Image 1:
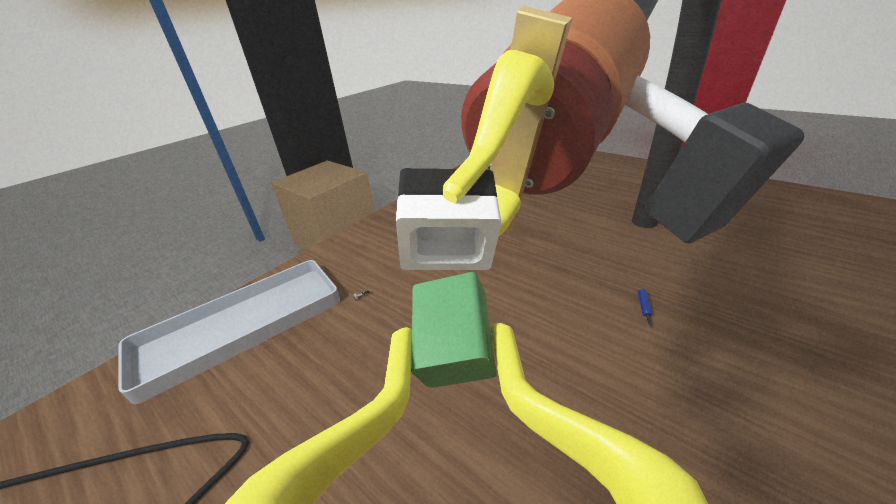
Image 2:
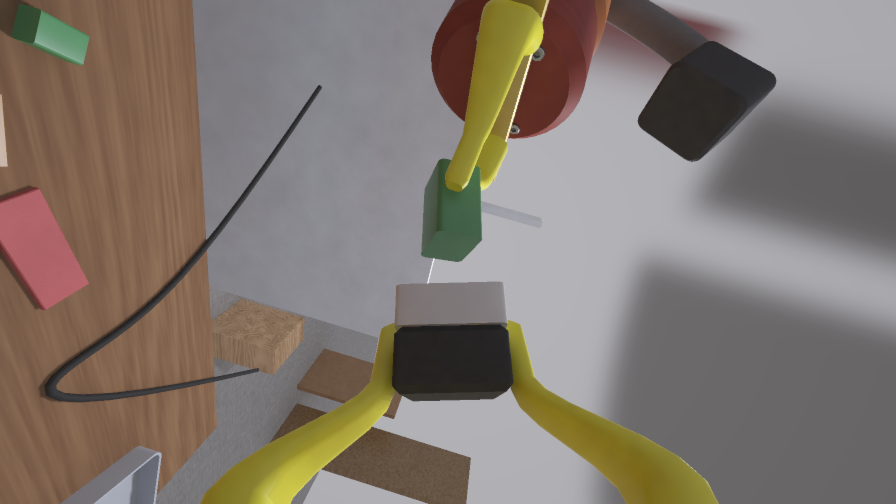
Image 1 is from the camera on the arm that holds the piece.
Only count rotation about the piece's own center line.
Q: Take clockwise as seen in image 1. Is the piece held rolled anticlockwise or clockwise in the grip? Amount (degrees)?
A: 16° anticlockwise
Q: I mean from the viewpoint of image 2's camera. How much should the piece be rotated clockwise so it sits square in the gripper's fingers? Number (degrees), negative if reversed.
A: -16
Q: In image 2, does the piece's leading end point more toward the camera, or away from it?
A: toward
